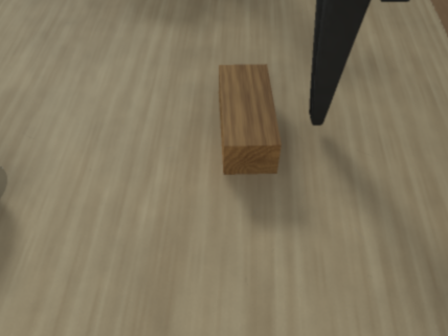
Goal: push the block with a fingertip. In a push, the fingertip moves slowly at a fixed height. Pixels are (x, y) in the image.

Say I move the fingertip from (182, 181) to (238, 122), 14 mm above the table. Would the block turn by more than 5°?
Yes.
